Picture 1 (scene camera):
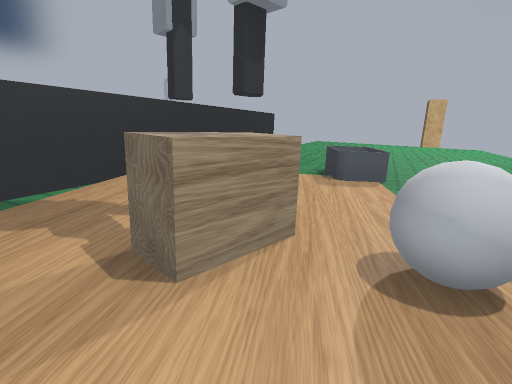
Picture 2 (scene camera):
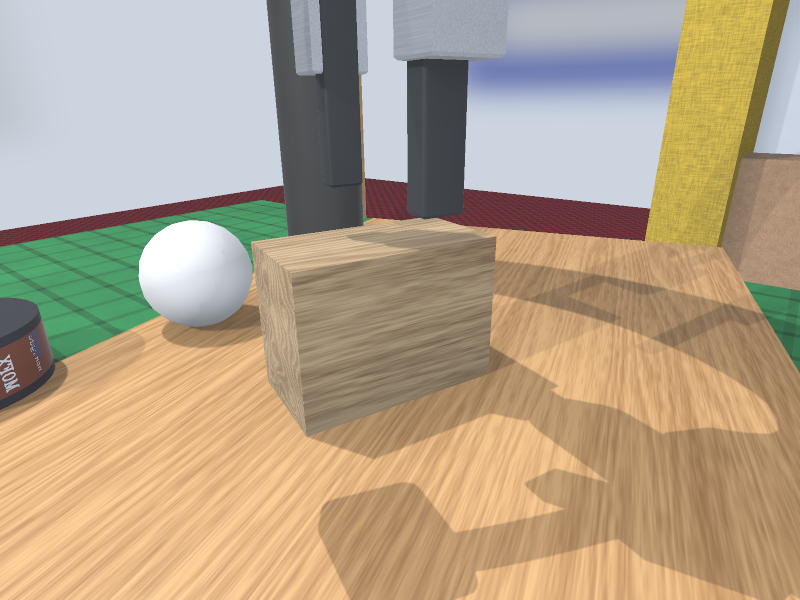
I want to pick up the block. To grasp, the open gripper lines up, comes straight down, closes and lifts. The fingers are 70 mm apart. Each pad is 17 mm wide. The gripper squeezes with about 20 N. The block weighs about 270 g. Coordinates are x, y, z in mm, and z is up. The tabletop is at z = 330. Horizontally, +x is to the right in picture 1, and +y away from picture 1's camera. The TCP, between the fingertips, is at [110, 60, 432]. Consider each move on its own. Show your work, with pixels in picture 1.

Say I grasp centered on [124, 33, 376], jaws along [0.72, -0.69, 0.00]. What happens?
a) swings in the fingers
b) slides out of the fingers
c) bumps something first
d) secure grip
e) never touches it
Open fingertips: [194, 172] and [261, 189]
Their height above the table: 46 mm
Way in: clear.
The fingers overlap it by 31 mm from their tips.
Width at the pads: 56 mm
Once gripped, the pads press on it head-on.
Weight: about 270 g
Center of mass: [220, 190], 1 mm horizontally from the middle of where it's gripped
The pads can hold that.
Answer: d

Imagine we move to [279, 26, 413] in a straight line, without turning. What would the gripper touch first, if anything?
Path of the gripper's tip: [209, 98] to [467, 134]
Height above the table: 102 mm to 83 mm
Nothing is in the way.
Answer: Nothing

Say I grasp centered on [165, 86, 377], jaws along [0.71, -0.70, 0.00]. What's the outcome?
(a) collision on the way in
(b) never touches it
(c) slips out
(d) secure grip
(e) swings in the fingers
Open fingertips: [249, 164] and [312, 175]
Their height above the table: 47 mm
Way in: clear.
Between the pads: nothing. They close 4 mm to the side of it.
Answer: b
